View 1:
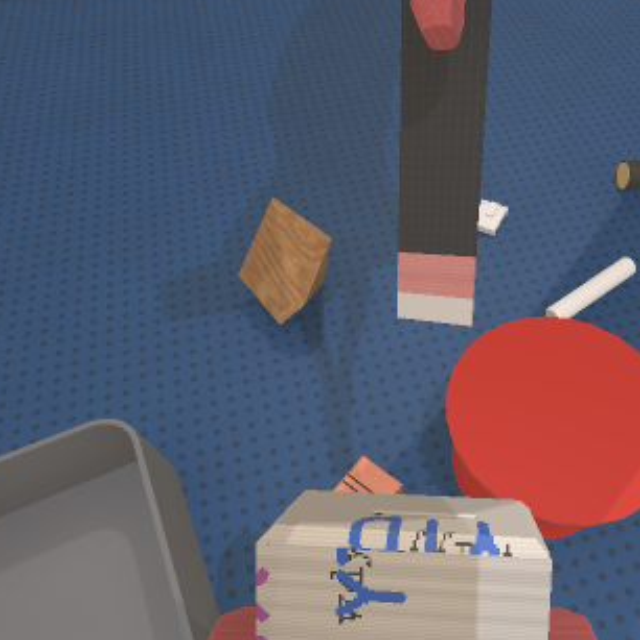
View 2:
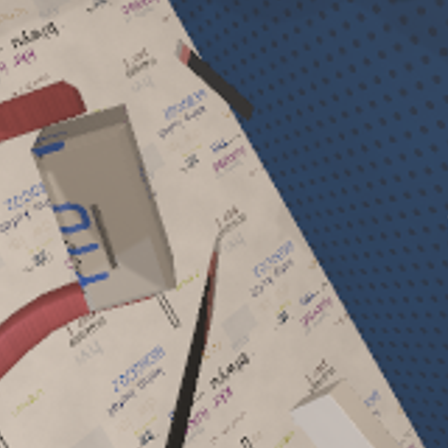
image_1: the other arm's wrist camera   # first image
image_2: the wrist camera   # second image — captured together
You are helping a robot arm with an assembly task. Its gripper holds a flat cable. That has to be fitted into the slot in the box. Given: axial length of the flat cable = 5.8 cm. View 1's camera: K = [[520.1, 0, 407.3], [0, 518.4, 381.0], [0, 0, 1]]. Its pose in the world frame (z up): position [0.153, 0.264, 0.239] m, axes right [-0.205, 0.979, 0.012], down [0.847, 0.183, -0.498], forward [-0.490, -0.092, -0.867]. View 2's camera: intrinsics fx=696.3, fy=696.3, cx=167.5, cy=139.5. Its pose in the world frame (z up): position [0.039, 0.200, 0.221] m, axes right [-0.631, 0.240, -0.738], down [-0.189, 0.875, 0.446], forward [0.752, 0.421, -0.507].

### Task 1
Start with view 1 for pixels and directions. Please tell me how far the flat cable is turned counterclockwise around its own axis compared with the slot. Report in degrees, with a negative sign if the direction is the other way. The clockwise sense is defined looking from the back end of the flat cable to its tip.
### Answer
-20
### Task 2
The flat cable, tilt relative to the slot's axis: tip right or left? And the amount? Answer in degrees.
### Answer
0 degrees
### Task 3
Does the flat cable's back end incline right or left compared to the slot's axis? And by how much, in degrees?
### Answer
0 degrees
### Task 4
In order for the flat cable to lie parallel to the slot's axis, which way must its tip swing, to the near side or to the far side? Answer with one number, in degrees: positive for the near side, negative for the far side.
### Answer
14
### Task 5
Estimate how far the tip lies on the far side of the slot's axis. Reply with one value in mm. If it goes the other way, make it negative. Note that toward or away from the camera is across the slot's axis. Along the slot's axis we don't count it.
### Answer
17.4
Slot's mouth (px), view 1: [423, 514]
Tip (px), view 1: [433, 321]
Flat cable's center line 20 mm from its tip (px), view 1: [438, 181]
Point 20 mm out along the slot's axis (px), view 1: [428, 353]
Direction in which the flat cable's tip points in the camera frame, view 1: [-0.02, 0.94, 0.33]
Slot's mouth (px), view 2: [104, 237]
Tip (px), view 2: [214, 274]
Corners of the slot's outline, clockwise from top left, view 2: [89, 206], [96, 204], [118, 267], [112, 269]
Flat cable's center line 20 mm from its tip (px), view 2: [193, 366]
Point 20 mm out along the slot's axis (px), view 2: [98, 293]
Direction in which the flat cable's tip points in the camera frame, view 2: [0.18, -0.35, 0.92]
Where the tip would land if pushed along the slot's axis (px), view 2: [199, 210]
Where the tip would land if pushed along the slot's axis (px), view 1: [429, 476]
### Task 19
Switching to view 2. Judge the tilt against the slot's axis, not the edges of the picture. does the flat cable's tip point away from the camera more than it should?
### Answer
no
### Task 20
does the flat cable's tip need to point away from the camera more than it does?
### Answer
yes
